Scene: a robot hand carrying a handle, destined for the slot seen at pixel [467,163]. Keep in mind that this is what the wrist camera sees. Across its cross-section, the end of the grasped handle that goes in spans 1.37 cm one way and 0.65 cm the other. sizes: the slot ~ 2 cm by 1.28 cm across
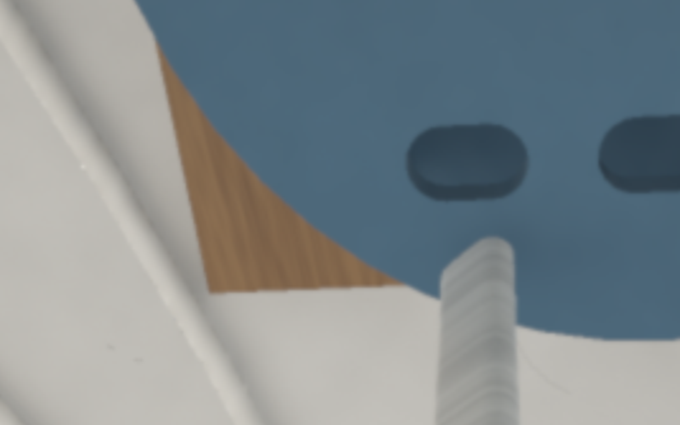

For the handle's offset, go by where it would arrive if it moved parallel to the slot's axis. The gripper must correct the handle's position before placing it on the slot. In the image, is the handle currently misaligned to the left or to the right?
To the right

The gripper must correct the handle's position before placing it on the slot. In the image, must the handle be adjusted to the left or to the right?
To the left

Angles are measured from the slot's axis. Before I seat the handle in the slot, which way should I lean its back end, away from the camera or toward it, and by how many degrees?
Toward the camera, by 3 degrees.

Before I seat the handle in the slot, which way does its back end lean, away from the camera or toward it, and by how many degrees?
Away from the camera, by 3 degrees.

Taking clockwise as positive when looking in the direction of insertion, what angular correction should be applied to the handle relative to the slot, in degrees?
37°

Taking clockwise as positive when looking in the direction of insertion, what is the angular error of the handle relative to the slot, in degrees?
-37°

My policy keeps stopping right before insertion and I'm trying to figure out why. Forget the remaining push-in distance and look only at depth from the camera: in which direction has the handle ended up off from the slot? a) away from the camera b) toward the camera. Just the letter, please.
a
